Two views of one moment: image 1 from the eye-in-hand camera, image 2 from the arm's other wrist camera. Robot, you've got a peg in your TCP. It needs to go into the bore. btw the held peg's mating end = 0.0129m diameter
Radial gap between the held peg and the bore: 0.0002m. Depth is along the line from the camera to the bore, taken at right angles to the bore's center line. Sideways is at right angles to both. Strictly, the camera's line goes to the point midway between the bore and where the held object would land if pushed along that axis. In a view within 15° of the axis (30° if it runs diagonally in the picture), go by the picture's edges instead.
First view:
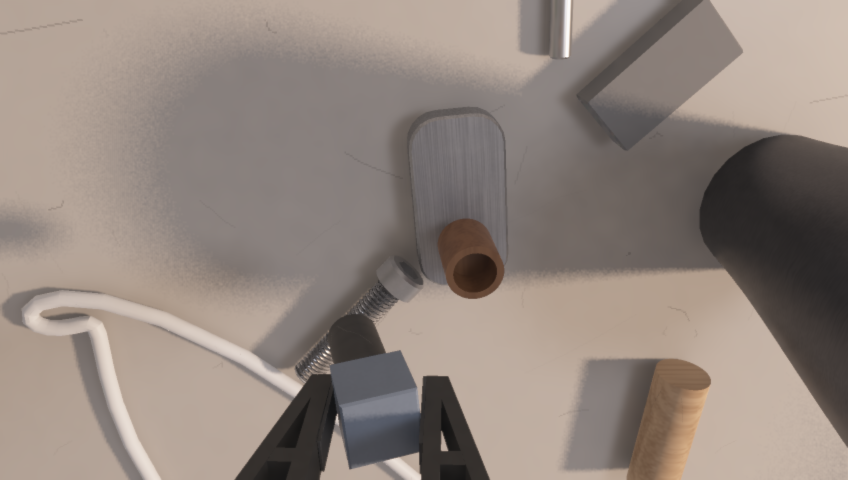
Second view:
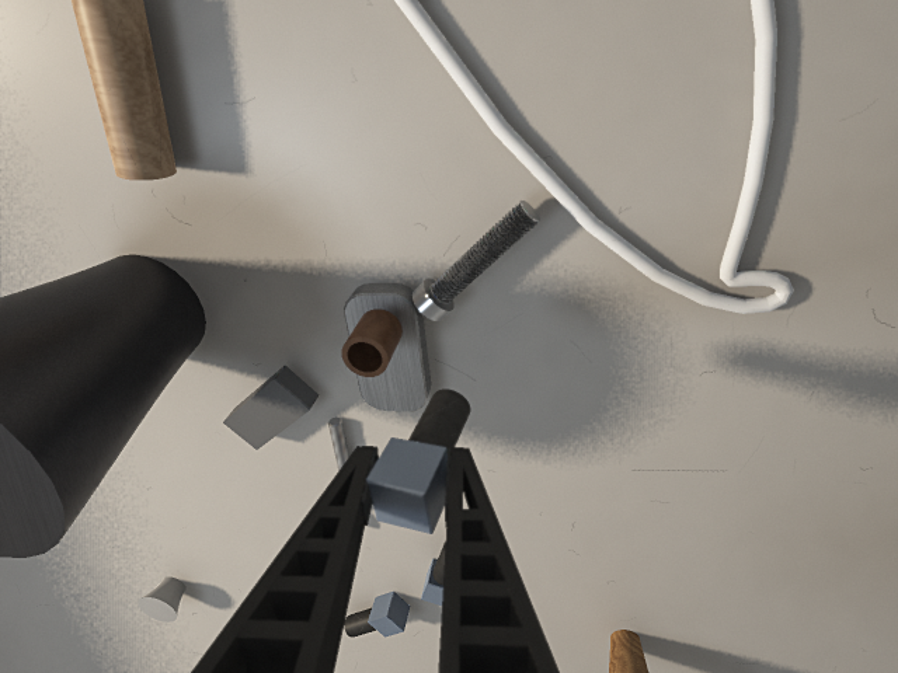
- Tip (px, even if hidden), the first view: [351, 333]
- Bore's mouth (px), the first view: [475, 273]
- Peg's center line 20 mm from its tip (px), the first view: [364, 373]
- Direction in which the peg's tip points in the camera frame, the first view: [-0.25, -0.34, 0.91]
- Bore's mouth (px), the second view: [364, 357]
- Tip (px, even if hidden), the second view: [452, 402]
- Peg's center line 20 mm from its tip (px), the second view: [429, 447]
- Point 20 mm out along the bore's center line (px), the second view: [346, 390]
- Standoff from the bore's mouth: 24.4 mm
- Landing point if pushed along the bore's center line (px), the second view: [464, 359]
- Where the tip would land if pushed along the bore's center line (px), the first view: [351, 288]
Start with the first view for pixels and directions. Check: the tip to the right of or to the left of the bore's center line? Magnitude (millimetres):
36.7 mm left
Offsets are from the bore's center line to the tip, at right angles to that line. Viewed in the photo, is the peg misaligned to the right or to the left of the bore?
Left
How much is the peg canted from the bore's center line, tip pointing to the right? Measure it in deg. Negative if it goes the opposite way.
-10
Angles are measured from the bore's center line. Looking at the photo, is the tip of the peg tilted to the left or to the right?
To the left.
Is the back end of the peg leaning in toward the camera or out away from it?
toward
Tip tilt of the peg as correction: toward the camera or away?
As correction, the tip should be tilted 3° toward the camera.
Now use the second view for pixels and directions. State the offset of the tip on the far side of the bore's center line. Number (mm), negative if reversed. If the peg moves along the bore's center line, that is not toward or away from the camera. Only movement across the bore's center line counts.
-16.0
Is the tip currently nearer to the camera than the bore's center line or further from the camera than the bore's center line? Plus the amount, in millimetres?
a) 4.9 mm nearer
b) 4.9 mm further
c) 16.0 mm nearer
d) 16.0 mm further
c
